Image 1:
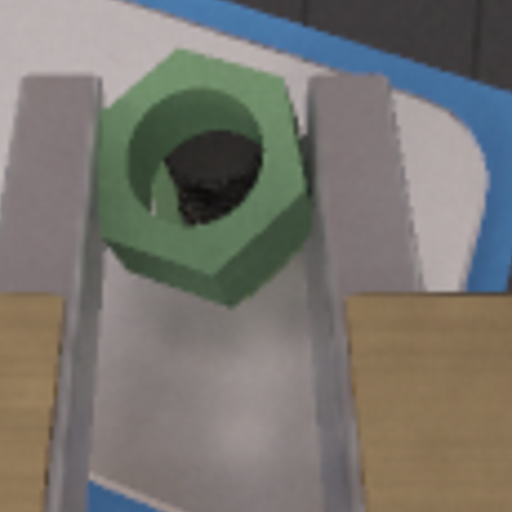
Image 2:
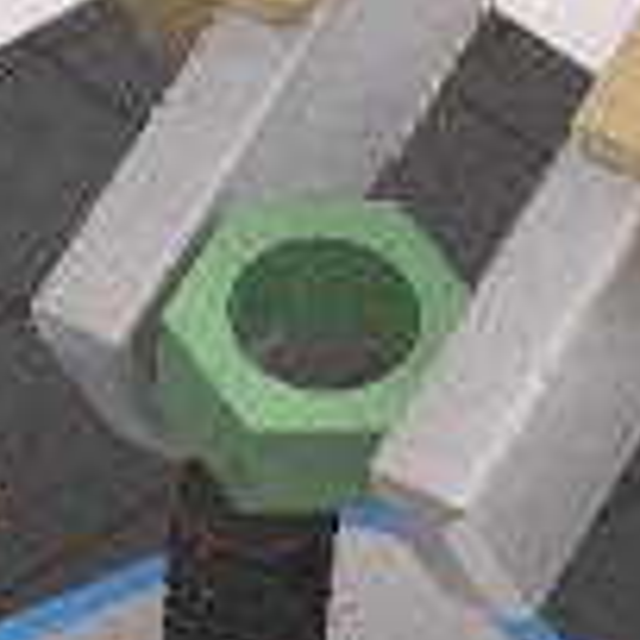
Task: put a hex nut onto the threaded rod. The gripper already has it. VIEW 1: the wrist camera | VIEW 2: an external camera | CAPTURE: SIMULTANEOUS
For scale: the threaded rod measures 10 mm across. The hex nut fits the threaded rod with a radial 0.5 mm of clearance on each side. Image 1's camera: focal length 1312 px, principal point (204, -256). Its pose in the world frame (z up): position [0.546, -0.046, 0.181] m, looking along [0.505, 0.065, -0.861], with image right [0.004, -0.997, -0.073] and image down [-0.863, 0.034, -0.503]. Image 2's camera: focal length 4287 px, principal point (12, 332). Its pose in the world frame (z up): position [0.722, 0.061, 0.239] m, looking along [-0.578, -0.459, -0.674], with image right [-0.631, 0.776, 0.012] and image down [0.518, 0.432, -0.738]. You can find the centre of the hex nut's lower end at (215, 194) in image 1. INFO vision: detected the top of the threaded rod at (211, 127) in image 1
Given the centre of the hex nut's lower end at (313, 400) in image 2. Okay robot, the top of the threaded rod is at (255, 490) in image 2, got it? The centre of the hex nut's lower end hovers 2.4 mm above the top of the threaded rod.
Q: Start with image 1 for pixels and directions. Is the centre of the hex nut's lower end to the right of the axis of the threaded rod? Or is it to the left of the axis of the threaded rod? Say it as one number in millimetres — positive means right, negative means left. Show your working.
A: Bottom at (215, 194), threaded rod at (211, 127)
Gap along the axis ≈ 2.4 mm
Pushed straight on, it lands at (216, 200)
Its miss has a component of 5.7 px right
Scale that way ≈ 11.66 px/mm
Offset = 5.7 / 11.66 = 0.5 mm
Final answer: 0.5
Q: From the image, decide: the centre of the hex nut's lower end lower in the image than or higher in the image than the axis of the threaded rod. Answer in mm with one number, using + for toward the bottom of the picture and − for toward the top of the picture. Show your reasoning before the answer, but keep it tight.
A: Bottom at (215, 194), threaded rod at (211, 127)
Gap along the axis ≈ 2.4 mm
Pushed straight on, it lands at (216, 200)
Its miss has a component of 73.5 px toward the bottom of the picture
Scale that way ≈ 12.06 px/mm
Offset = 73.5 / 12.06 = 6.1 mm
Final answer: 6.1
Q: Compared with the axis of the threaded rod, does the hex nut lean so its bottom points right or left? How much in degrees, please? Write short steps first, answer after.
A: Bottom at (215, 194)
10 mm back along its center line: (190, 147)
If it were straight, that would be at (206, 166)
The difference has a component of 16.2 px left
At about 13.01 px/mm, that's 16.2 / 13.01 = 1.2 mm
Its upper end leans asin(1.2 / 10) = 7° that way, so its bottom points right
Final answer: Right, 7 deg
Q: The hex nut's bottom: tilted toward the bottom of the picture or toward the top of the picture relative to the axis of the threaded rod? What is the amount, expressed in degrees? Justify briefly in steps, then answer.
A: Bottom at (215, 194)
10 mm back along its center line: (190, 147)
If it were straight, that would be at (206, 166)
The difference has a component of 20.3 px toward the top of the picture
At about 13.44 px/mm, that's 20.3 / 13.44 = 1.5 mm
Its upper end leans asin(1.5 / 10) = 9° that way, so its bottom points toward the bottom of the picture
Final answer: Down, 9 deg
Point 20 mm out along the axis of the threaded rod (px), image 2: (273, 228)
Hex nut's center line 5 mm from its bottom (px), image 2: (319, 350)
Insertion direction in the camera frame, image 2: [-0.01, 0.74, 0.67]
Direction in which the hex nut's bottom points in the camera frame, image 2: [-0.01, 0.59, 0.81]
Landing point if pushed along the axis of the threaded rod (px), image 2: (310, 430)
